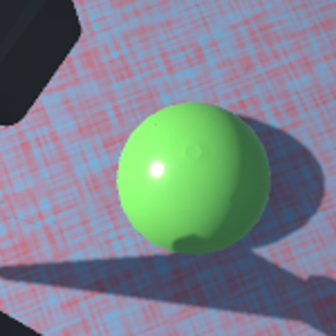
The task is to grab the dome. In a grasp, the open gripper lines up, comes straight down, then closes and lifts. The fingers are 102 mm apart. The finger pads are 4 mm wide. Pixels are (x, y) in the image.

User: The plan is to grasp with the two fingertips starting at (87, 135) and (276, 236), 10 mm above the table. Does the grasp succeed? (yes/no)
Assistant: yes
